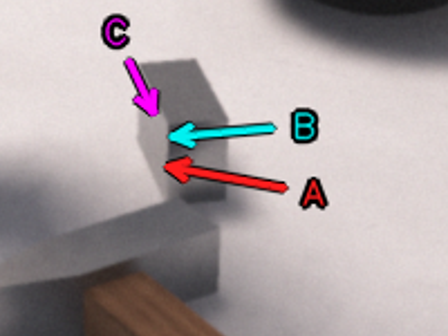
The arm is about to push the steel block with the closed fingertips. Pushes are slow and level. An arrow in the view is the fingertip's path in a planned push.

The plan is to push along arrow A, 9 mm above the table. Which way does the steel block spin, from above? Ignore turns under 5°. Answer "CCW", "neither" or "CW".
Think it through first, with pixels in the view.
The push goes from (283, 187) to (168, 166).
In the view, it goes mostly left.
The center of mass is at (181, 130). Projected to the push's height, it's at (180, 150).
The push's line passes below the center of mass.
Pushing left, below the center of mass, turns it clockwise.
Answer: CW
